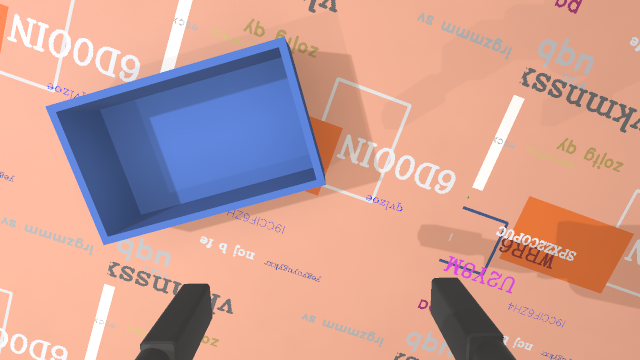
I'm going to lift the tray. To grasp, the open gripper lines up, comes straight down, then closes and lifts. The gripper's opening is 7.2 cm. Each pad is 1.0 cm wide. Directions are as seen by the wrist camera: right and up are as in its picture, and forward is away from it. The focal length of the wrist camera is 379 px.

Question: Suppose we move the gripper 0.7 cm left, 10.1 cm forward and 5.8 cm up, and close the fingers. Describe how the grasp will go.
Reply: It's held firmly, and lifts cleanly.

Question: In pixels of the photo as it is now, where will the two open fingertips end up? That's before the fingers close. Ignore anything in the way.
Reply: (247, 150) and (368, 147)

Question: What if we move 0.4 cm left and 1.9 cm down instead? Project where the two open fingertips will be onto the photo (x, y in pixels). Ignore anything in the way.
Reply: (200, 358) and (419, 352)

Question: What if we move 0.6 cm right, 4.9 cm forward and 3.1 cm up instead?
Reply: (254, 200) and (412, 196)

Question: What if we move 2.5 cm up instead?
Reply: (211, 224) and (430, 219)

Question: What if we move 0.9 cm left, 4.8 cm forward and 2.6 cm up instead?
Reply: (221, 211) and (379, 207)

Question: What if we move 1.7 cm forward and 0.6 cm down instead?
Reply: (224, 302) and (417, 297)

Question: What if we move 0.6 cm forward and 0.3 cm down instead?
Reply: (216, 305) and (425, 300)

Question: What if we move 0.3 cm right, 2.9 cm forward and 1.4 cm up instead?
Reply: (238, 244) and (415, 240)
